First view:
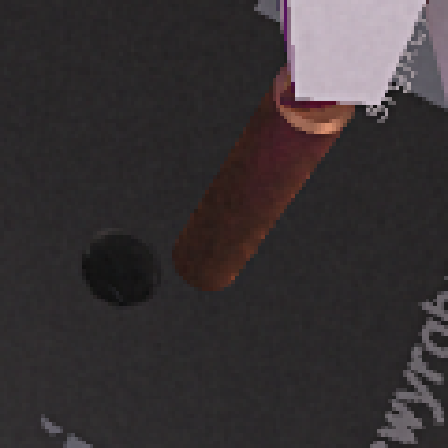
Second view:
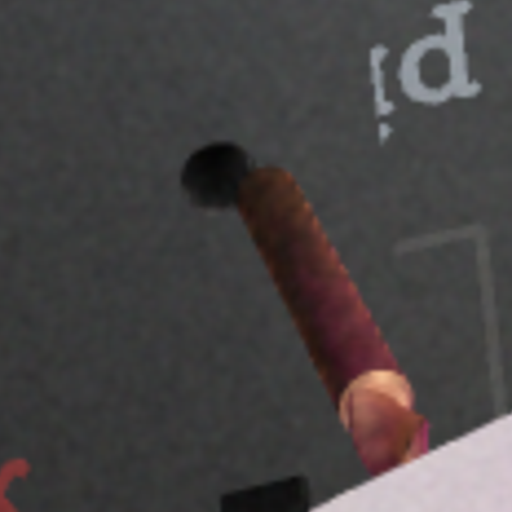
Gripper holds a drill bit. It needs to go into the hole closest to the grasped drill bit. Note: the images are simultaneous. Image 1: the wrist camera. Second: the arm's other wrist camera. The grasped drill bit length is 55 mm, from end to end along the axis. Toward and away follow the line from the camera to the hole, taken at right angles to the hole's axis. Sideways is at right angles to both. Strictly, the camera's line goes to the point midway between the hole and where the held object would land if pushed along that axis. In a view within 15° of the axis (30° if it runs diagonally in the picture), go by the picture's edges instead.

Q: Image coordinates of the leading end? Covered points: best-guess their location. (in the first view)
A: (204, 260)
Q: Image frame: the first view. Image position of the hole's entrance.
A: (120, 267)
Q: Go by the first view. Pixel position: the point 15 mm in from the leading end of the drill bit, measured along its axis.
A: (267, 166)
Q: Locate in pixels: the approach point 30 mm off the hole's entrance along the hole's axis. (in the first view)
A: (227, 76)
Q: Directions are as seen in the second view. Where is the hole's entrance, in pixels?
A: (218, 178)
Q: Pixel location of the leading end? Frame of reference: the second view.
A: (265, 193)
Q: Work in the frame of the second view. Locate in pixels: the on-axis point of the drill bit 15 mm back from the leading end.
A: (329, 315)
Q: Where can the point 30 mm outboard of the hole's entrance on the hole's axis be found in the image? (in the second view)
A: (339, 426)
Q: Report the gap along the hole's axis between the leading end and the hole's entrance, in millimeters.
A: 11
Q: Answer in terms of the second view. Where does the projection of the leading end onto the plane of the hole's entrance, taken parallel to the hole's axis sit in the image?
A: (227, 120)
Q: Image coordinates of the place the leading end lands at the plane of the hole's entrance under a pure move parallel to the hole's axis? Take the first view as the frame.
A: (168, 314)
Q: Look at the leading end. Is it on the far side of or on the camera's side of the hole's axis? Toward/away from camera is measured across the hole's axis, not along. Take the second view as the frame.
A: Camera's side
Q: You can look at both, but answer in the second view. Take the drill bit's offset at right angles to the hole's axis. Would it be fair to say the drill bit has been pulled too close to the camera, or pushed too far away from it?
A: pulled
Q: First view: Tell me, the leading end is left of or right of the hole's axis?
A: Right
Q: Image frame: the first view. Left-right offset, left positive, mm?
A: -4 mm
